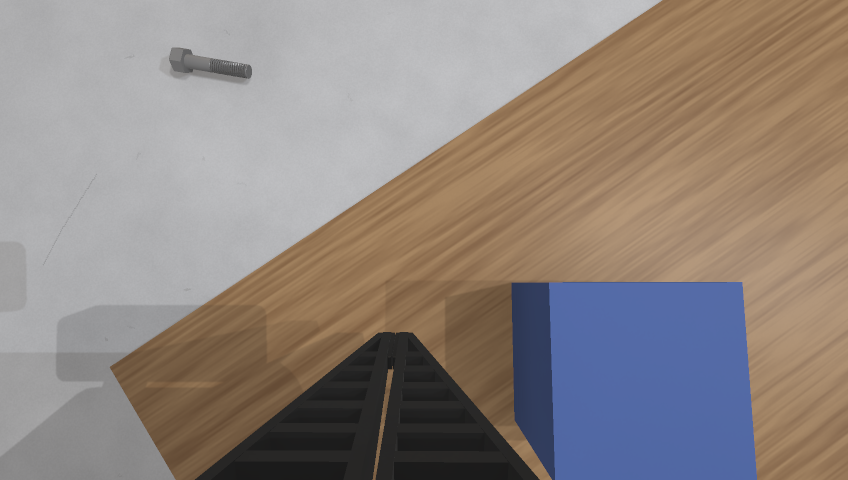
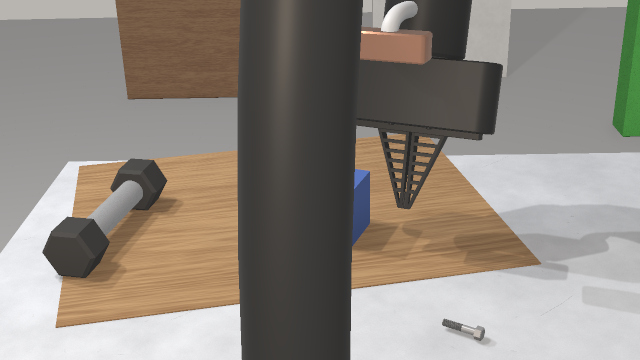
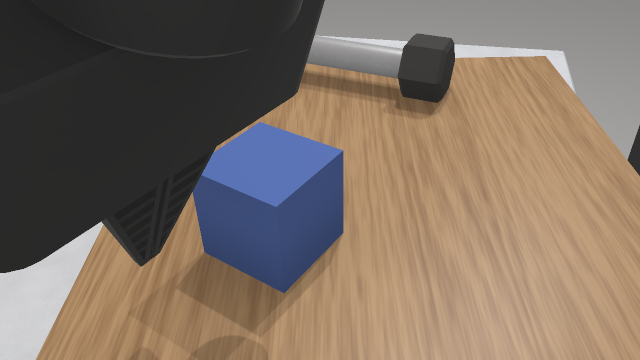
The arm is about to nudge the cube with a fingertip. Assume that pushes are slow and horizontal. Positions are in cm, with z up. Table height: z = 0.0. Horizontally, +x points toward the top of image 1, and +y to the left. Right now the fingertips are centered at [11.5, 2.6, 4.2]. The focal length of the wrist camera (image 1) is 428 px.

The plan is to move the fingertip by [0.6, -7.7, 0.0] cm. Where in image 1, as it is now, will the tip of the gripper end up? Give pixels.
[637, 318]

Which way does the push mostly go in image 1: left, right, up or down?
right

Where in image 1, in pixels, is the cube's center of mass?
[609, 362]

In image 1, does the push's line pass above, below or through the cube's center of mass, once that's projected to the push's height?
Above it

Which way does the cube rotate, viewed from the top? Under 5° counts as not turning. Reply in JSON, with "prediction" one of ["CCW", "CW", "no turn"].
{"prediction": "CW"}

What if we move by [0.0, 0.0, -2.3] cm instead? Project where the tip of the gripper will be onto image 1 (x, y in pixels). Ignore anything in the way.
[400, 330]

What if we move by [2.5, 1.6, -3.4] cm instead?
[361, 265]

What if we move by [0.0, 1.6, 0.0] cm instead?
[344, 338]

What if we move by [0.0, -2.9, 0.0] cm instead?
[486, 338]

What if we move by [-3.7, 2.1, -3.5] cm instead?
[348, 422]
